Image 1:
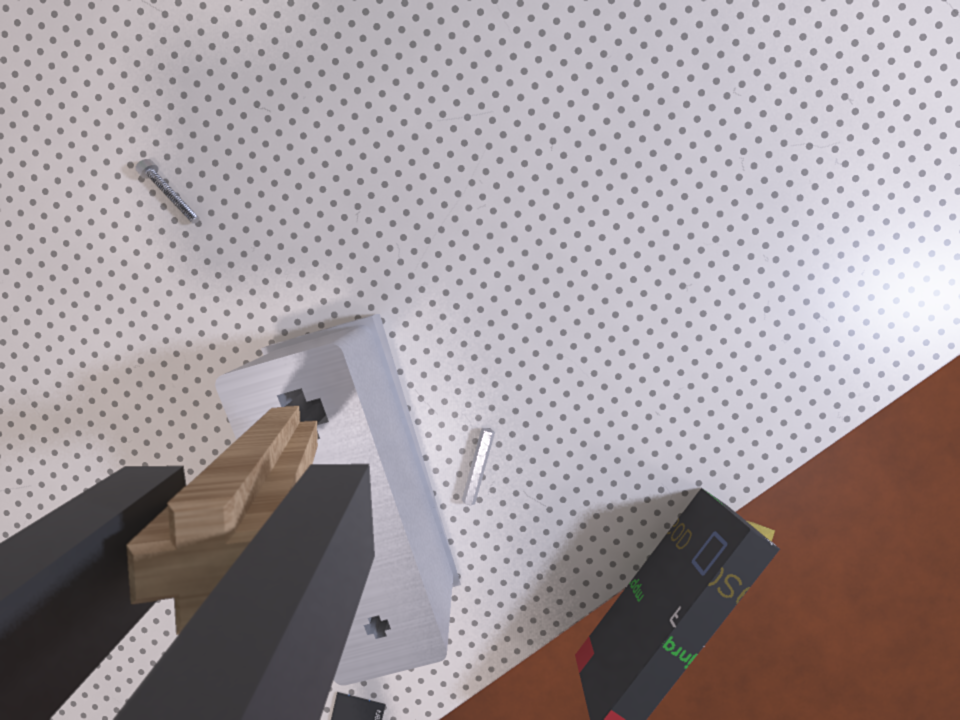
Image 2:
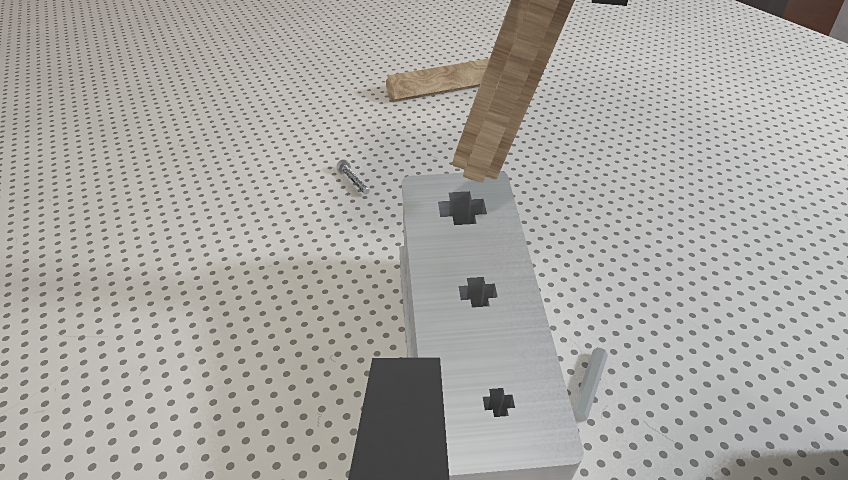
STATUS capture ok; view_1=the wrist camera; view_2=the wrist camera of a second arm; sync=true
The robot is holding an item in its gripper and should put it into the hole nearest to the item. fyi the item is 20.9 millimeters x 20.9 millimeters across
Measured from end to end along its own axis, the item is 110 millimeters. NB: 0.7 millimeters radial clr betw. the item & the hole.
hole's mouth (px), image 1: (298, 417)
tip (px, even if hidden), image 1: (287, 435)
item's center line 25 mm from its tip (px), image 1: (277, 450)
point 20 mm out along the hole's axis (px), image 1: (280, 434)
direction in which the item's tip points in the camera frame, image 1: [-0.24, -0.05, 0.97]
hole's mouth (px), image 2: (462, 207)
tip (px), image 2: (474, 168)
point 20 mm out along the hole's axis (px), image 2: (464, 176)
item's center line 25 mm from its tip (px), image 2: (493, 121)
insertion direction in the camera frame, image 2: [0.00, 0.67, 0.74]
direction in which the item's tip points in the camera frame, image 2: [-0.26, 0.72, 0.64]
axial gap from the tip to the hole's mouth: 24.3 mm
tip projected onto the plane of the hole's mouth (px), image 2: (471, 207)
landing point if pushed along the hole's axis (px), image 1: (308, 414)
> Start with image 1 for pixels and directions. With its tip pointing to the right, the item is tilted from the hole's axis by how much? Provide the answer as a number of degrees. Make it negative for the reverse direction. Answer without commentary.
-14
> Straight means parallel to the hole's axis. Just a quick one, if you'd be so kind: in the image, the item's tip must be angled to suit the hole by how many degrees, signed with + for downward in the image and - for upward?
-8°
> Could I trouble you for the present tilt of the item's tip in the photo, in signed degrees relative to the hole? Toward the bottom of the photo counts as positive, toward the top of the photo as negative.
+8°
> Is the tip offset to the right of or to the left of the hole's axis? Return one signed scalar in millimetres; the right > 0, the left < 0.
4.2
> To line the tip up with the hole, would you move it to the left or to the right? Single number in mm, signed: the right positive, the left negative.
-4.2
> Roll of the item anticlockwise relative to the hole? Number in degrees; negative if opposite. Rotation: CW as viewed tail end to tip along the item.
-16
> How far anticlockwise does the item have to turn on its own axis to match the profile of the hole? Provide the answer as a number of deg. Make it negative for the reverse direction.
16
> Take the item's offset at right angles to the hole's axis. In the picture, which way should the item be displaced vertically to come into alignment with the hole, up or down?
Down
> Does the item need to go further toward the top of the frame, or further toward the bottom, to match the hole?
Further toward the bottom
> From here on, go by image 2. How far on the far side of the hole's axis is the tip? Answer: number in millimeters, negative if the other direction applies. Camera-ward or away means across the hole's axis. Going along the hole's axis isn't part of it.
0.7
